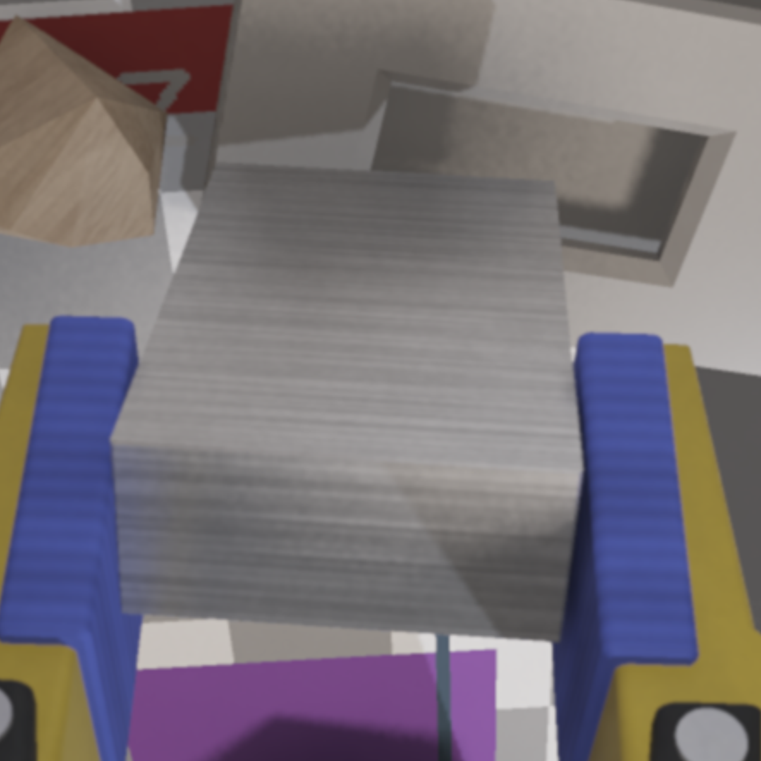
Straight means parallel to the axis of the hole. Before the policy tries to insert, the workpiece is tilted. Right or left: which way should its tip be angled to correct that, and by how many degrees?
Left, 4 degrees
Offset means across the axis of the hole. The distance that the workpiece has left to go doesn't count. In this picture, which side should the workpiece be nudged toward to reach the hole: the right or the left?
It should be nudged toward the right.
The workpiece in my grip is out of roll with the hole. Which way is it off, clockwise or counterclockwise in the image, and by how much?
Counterclockwise, by 10°.
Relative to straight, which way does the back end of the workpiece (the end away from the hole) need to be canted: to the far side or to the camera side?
Far side
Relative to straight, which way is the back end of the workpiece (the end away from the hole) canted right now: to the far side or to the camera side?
Camera side
